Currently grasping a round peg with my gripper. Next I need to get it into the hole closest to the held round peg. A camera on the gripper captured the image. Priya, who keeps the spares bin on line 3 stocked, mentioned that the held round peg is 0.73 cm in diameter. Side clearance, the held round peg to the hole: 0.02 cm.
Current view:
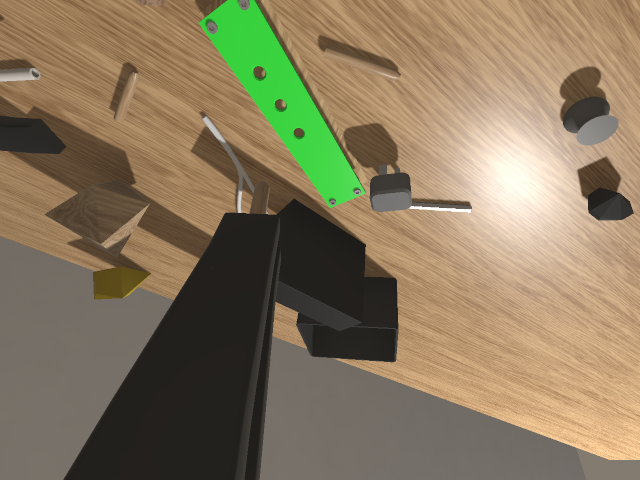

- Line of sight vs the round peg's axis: 33 deg
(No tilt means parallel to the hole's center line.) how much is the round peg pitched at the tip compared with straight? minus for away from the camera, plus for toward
-5°
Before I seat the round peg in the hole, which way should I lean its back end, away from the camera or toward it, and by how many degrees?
Away from the camera, by 5 degrees.
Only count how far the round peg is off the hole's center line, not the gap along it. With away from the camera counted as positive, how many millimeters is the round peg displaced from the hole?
1.4 mm
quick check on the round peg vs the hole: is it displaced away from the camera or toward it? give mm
away from the camera, 1.4 mm
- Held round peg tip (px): (263, 183)
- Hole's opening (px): (280, 105)
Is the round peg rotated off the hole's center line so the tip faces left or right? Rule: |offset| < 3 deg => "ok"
ok
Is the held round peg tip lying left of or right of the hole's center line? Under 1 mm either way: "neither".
neither
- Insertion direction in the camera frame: [0.01, -0.73, 0.68]
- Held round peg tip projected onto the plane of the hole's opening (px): (279, 107)
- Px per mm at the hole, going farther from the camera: 1.4
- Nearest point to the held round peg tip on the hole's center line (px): (264, 181)
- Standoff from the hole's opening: 84.2 mm
